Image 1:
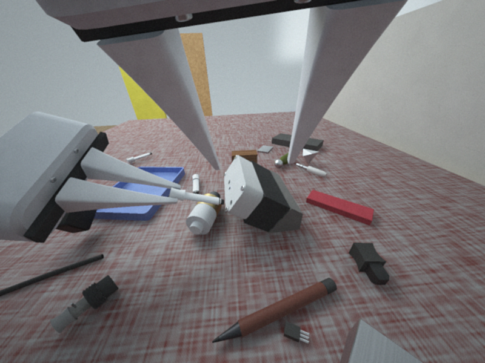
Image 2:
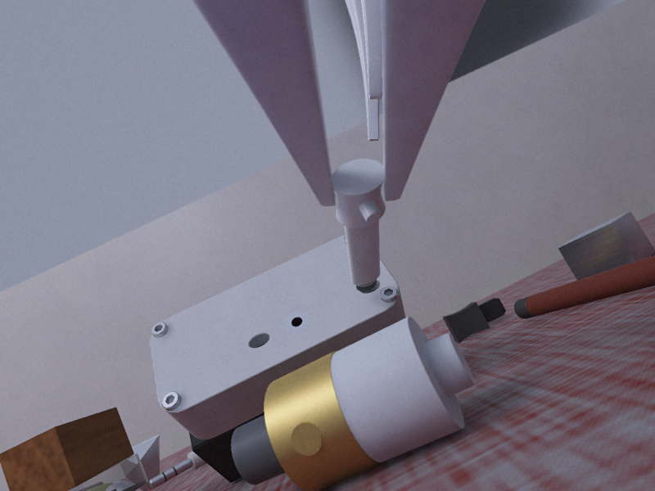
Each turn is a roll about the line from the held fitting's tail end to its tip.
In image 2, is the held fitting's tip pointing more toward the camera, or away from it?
Away
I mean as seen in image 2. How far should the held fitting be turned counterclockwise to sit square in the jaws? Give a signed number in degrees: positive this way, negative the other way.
-20
